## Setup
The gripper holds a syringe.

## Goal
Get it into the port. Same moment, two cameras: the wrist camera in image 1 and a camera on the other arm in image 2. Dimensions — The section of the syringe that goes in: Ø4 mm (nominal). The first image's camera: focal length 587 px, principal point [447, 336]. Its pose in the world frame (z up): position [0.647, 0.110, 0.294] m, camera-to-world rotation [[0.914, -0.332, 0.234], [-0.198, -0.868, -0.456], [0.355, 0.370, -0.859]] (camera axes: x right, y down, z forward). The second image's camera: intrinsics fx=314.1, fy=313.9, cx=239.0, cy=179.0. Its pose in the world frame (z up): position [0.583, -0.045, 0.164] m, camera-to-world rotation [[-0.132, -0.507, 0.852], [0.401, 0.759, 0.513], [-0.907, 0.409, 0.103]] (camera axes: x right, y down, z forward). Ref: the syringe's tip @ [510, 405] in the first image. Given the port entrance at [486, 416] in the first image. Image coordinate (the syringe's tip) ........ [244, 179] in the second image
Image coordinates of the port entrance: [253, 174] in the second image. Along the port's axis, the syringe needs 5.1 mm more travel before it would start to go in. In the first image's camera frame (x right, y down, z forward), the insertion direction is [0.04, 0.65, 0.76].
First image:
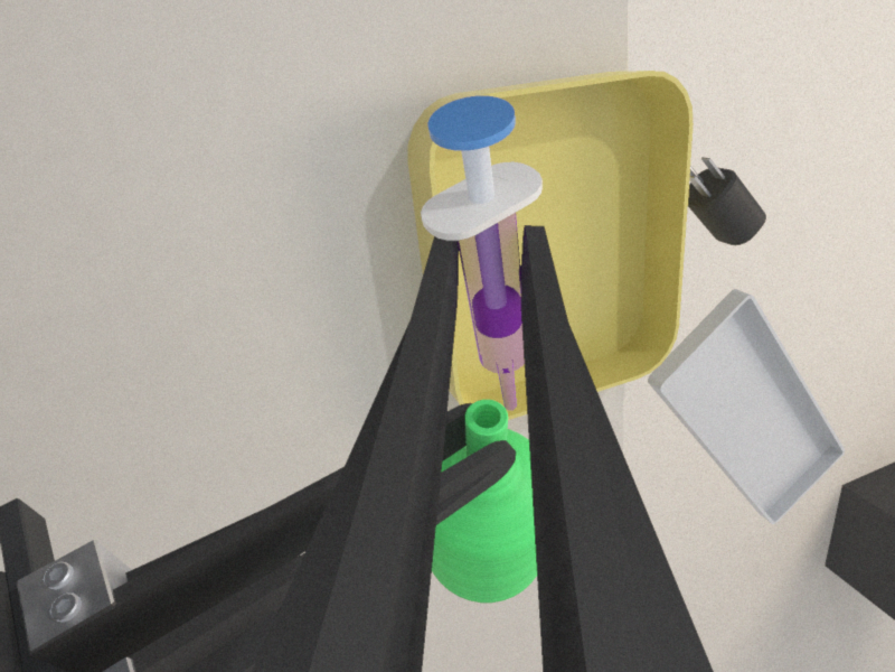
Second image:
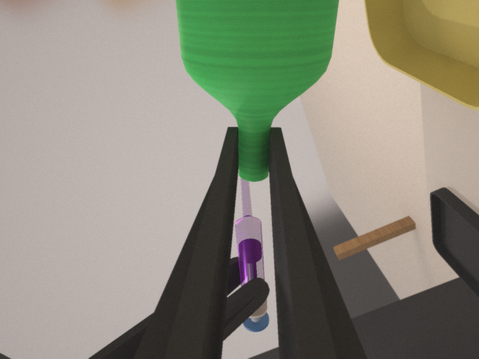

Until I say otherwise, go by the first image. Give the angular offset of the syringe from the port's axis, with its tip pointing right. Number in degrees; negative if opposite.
+6.7
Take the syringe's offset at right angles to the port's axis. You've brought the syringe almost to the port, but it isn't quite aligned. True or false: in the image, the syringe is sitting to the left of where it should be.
False
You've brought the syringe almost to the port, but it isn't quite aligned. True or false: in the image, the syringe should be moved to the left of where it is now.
True
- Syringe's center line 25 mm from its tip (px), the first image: [502, 344]
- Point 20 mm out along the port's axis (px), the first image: [487, 371]
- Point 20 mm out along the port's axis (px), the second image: [252, 216]
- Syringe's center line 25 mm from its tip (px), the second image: [248, 230]
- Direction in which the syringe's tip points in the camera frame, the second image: [-0.08, -0.90, -0.43]
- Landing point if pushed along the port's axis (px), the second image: [244, 168]
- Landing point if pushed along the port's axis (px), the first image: [509, 416]
